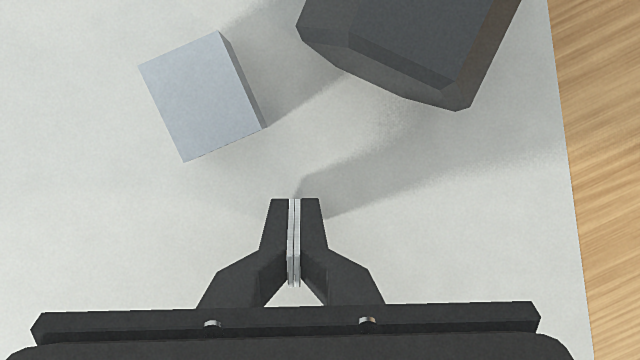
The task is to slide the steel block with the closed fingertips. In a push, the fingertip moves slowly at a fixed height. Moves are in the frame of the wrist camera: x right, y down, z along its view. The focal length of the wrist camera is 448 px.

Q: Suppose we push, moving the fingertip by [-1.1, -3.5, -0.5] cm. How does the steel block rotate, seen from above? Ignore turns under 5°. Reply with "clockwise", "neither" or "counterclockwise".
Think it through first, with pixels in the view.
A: The push goes from [295, 213] to [261, 111].
In the view, it goes mostly up.
The center of mass is at [208, 99].
The push's line passes right of the center of mass.
Pushing up, right of the center of mass, turns it counterclockwise.
Answer: counterclockwise
